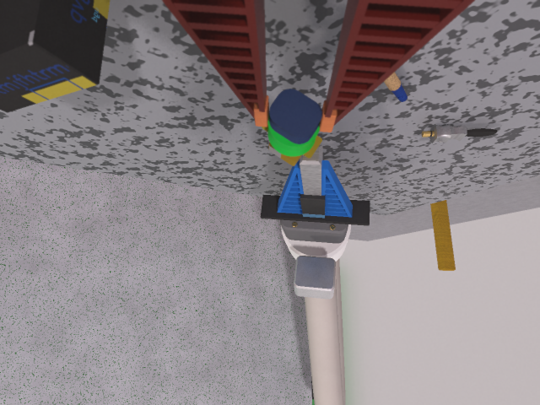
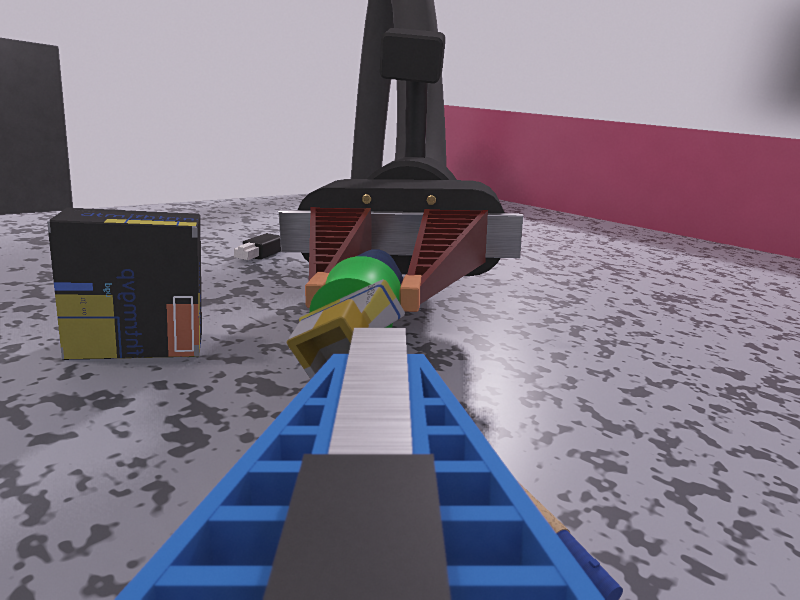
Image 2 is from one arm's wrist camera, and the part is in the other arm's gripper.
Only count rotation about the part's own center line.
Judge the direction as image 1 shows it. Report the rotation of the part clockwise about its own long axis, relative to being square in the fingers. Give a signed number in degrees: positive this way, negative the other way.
28
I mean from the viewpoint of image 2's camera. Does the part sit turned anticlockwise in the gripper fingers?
Yes
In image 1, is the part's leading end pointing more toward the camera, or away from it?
Away
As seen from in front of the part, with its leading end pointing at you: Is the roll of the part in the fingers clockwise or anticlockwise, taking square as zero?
Anticlockwise
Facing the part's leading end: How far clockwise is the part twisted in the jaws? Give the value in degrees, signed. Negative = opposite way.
-28
